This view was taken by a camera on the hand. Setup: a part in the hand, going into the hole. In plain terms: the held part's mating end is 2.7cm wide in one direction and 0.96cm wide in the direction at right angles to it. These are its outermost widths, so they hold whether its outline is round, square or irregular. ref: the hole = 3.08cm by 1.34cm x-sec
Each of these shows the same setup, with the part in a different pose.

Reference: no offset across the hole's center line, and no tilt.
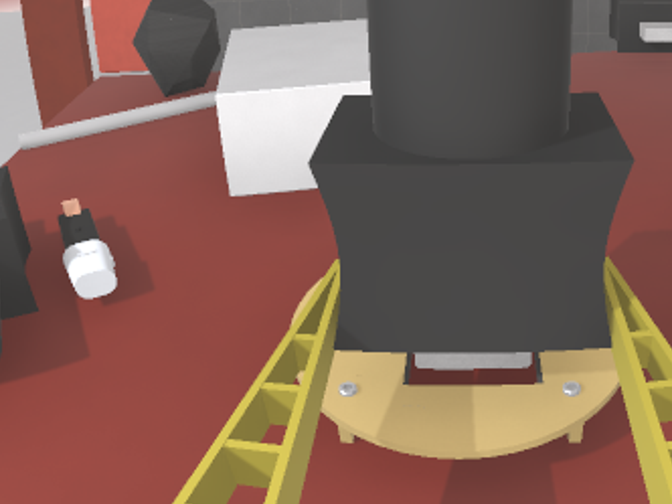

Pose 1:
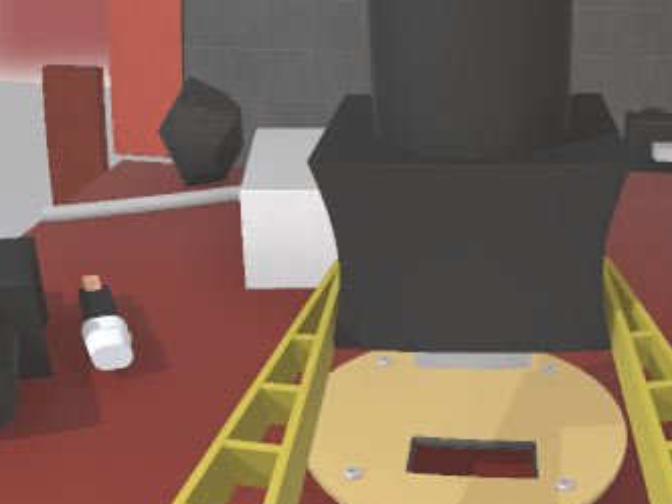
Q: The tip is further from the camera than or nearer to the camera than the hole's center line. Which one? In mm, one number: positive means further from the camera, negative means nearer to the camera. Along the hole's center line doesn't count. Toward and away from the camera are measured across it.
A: +3.7
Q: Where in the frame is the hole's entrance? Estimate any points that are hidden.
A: [472, 457]
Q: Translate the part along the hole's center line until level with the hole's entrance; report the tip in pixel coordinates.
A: [468, 448]

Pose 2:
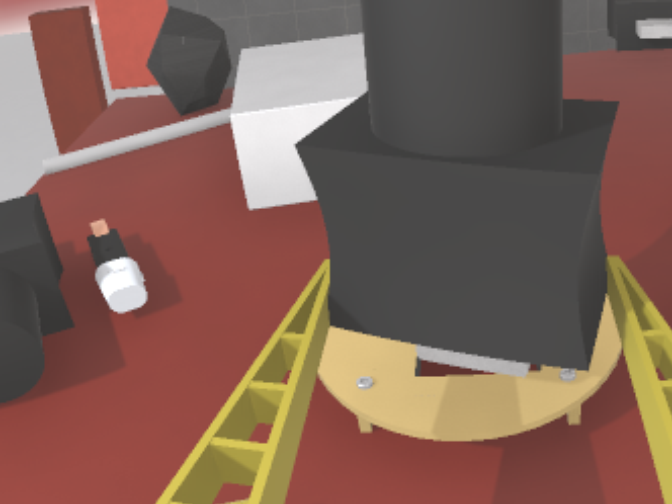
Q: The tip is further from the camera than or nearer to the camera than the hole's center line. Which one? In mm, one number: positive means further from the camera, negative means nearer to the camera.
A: -13.4
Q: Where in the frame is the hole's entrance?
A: [477, 355]
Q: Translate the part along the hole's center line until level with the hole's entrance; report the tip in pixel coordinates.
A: [479, 389]

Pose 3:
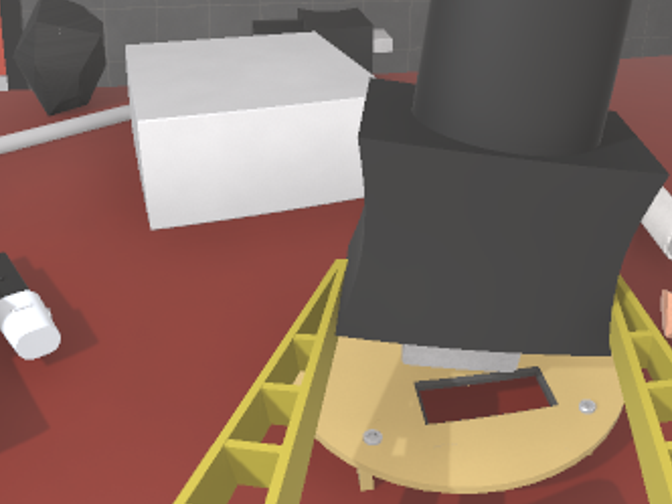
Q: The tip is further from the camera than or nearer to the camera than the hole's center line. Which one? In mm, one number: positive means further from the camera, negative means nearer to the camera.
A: +2.3
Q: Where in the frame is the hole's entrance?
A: [485, 394]
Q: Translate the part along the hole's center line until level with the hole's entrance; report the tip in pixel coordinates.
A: [455, 385]

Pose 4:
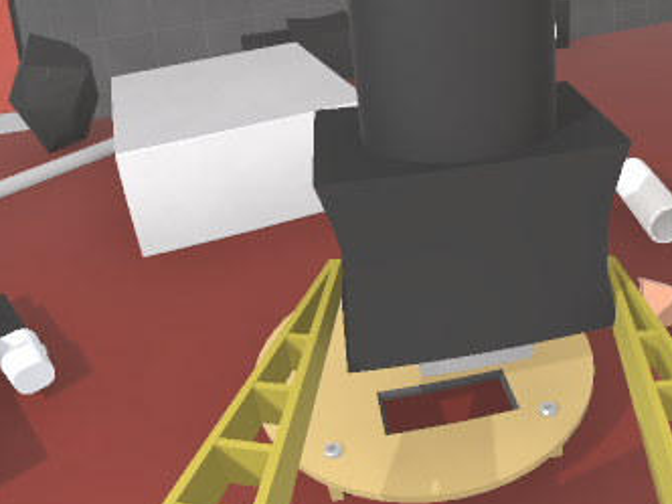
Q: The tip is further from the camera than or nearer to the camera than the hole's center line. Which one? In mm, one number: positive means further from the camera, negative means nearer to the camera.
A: +4.1
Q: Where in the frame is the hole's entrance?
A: [446, 401]
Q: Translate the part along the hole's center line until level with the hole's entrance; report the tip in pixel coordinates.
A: [475, 388]

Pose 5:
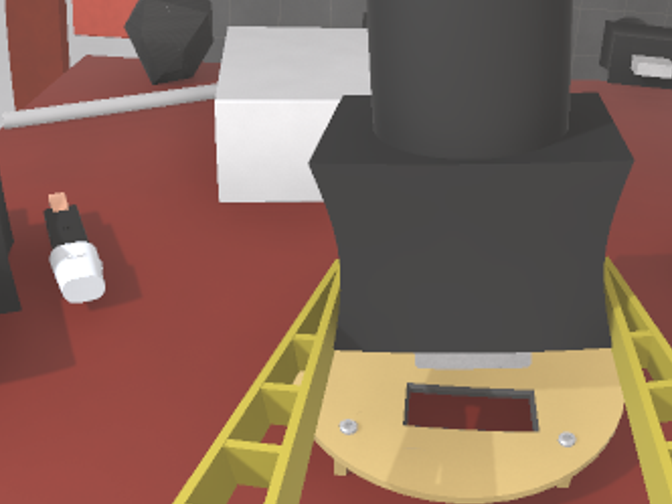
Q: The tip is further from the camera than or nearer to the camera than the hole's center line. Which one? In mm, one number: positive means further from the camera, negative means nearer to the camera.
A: +4.2
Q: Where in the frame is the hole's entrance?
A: [471, 408]
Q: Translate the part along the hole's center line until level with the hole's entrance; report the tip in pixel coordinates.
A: [467, 395]

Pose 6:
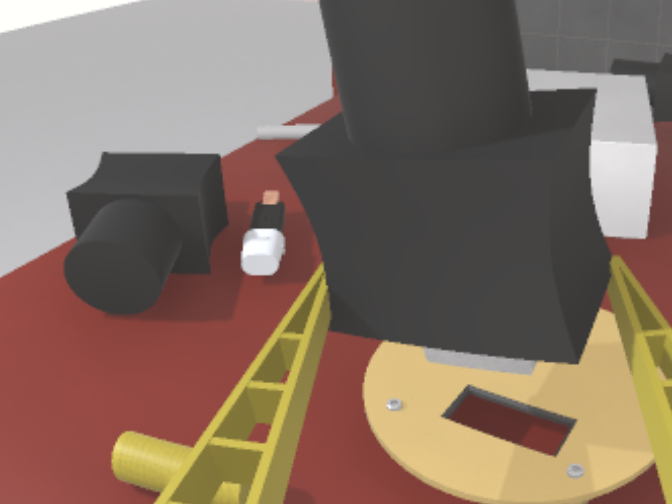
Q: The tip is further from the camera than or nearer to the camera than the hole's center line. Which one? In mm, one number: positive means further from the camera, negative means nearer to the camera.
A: -3.7
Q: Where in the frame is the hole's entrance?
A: [509, 419]
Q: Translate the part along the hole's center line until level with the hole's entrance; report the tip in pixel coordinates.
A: [483, 427]
